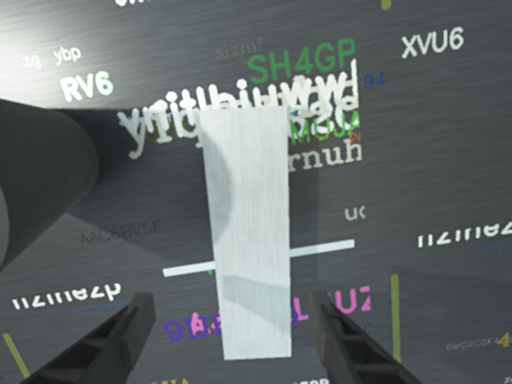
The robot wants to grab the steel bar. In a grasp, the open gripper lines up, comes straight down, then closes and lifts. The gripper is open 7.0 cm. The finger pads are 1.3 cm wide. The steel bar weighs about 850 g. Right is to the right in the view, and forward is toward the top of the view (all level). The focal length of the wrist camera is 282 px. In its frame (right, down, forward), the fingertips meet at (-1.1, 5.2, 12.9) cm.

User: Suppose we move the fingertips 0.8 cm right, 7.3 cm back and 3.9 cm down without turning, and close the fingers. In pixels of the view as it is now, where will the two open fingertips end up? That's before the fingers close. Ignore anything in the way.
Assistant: (198, 359) and (303, 357)

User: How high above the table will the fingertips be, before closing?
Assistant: 1.0 cm

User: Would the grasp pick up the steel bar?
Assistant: No

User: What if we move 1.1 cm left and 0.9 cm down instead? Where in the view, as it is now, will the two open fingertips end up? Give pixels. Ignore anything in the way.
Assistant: (138, 293) and (282, 291)
